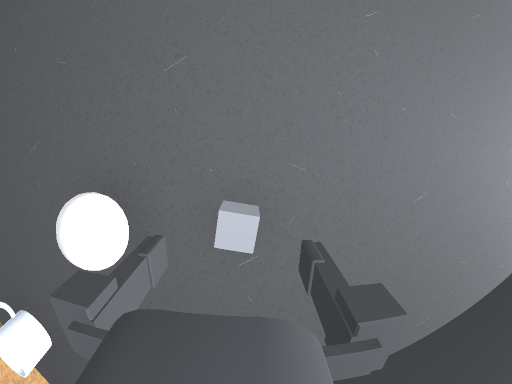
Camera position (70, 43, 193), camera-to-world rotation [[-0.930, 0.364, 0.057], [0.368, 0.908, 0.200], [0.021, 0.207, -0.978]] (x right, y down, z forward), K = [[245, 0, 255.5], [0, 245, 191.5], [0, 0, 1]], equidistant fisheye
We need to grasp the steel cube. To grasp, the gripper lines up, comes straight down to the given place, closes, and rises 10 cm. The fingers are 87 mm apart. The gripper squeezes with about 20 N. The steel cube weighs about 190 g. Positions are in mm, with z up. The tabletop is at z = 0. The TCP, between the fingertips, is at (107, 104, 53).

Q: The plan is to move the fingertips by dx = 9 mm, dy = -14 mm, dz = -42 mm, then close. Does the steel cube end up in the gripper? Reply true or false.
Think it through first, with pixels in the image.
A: Open fingertips: (165, 217) and (273, 220)
Their height above the table: 11 mm
Way in: clear.
The fingers overlap it by 18 mm from their tips.
Width at the pads: 29 mm
Once gripped, the pads press on it head-on.
Weight: about 190 g
Center of mass: (237, 225), 5 mm horizontally from the middle of where it's gripped
The pads can hold that.
Answer: true

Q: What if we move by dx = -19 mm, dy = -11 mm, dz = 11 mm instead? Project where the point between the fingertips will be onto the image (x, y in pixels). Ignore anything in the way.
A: (253, 236)

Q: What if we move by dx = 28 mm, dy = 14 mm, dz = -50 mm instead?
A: (212, 252)
